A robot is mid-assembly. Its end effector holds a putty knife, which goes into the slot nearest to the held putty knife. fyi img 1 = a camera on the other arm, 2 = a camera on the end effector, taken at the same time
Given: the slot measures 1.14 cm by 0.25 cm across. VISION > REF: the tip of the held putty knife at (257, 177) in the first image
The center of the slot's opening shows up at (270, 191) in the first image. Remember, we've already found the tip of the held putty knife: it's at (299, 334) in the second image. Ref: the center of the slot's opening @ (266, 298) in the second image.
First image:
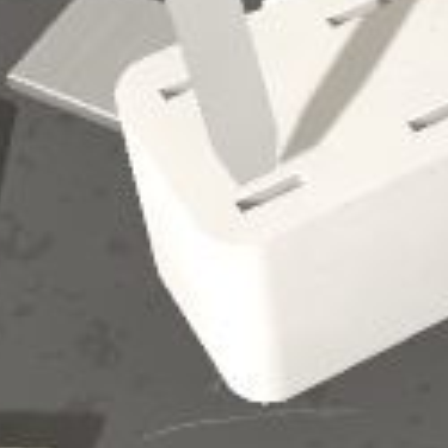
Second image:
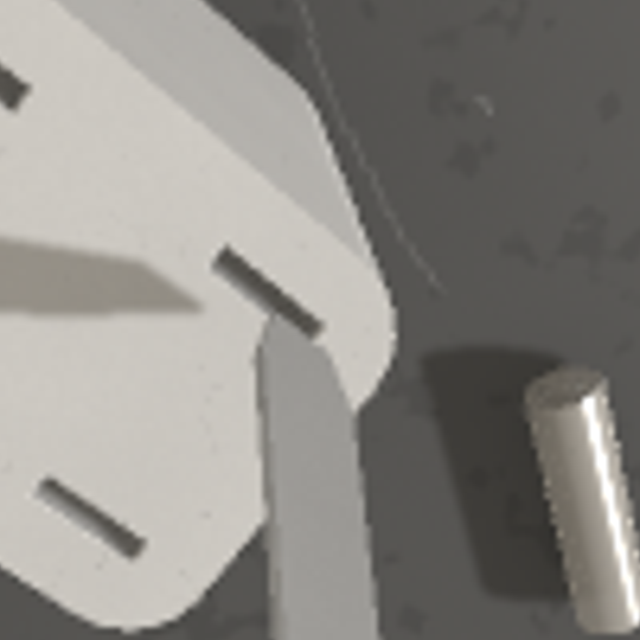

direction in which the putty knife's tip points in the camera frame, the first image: [0.11, 0.67, 0.73]

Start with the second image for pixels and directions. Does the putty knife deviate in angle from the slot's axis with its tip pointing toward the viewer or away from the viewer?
toward

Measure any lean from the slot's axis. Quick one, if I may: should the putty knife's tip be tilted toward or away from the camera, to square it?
Away

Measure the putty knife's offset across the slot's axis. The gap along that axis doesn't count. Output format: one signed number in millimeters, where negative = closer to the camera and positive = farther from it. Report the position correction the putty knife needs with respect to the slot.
-1

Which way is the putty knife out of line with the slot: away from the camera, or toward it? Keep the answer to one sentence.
It is out of line away from the camera.
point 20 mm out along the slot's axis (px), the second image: (292, 392)
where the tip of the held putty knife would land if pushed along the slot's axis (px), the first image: (260, 200)
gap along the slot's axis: 6 mm
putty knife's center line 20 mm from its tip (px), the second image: (312, 467)

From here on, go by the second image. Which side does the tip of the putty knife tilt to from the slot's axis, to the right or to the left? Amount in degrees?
6 degrees right

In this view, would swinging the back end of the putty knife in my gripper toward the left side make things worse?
Yes
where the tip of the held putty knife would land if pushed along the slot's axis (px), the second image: (291, 306)
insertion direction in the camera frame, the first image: [-0.02, 0.59, 0.81]
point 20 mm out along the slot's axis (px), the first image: (259, 111)
